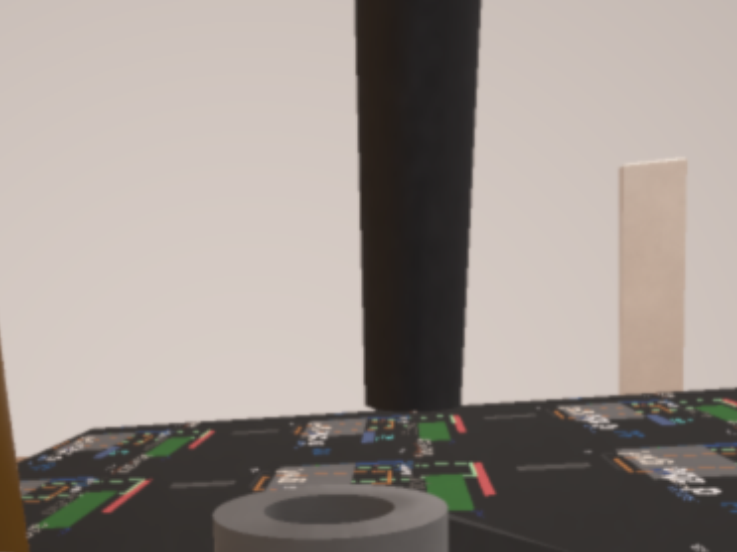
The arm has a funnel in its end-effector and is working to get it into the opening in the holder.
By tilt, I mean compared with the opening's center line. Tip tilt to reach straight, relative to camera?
3° toward the camera.
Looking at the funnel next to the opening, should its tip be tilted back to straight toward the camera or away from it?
Its tip should be tilted back toward the camera.
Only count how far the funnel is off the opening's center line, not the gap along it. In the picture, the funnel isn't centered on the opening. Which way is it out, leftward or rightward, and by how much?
Rightward, 7 mm
